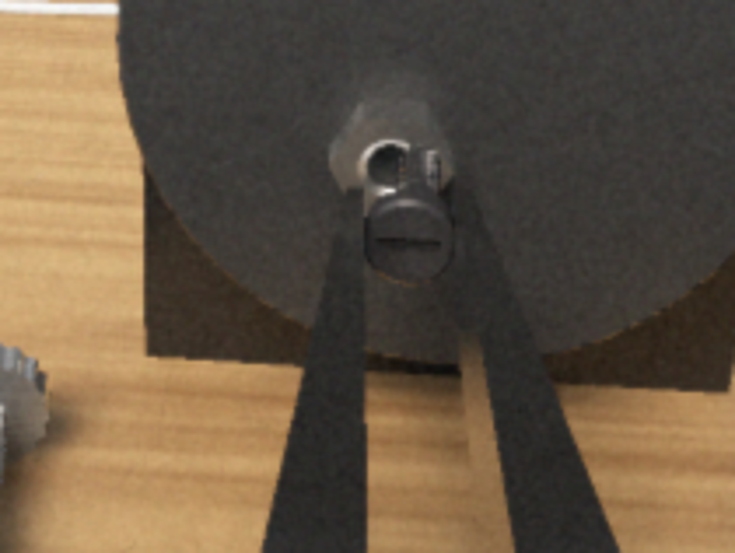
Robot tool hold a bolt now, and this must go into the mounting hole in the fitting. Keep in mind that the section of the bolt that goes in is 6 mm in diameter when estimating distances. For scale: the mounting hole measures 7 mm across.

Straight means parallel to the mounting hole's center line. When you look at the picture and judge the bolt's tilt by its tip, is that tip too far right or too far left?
The tip is too far right.
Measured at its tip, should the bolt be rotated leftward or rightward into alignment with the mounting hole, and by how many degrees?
Leftward, 3°
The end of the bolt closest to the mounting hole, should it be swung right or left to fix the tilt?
It should be swung left.
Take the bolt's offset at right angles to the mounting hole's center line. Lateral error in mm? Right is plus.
4 mm
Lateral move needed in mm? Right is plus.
-4 mm
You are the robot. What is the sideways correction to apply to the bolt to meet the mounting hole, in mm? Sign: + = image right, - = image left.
-4 mm
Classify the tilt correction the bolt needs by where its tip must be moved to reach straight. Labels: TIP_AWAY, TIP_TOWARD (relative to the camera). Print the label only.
TIP_TOWARD
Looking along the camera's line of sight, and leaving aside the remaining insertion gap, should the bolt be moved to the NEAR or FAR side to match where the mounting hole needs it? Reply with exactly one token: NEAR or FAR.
FAR
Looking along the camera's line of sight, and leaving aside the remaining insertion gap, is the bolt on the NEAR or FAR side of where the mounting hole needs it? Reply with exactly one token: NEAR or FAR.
NEAR
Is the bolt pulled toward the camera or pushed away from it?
pulled
